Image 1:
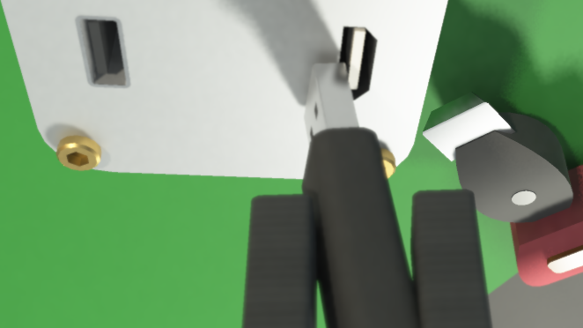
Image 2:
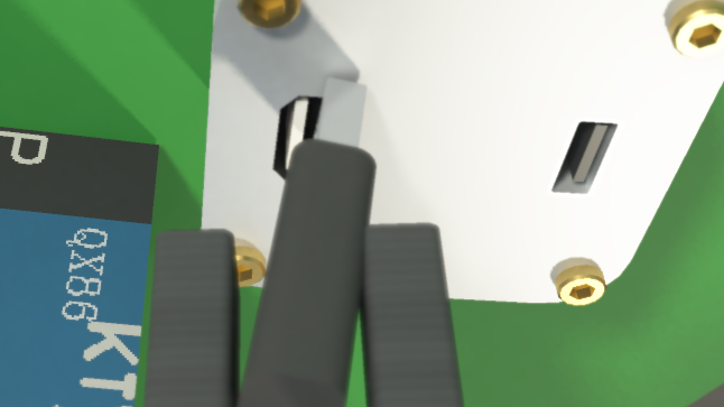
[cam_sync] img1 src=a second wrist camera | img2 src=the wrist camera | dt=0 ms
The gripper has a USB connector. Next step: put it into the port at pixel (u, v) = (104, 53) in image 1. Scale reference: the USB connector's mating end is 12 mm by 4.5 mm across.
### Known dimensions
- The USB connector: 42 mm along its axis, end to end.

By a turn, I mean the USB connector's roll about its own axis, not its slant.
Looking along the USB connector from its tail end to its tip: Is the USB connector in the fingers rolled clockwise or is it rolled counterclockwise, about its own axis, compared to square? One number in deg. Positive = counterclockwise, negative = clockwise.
-10

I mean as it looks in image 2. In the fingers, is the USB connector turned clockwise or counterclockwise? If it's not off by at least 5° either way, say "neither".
clockwise

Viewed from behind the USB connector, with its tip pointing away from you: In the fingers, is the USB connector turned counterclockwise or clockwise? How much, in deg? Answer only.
10° clockwise

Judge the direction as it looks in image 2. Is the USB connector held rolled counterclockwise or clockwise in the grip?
clockwise

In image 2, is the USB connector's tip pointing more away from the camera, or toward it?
away
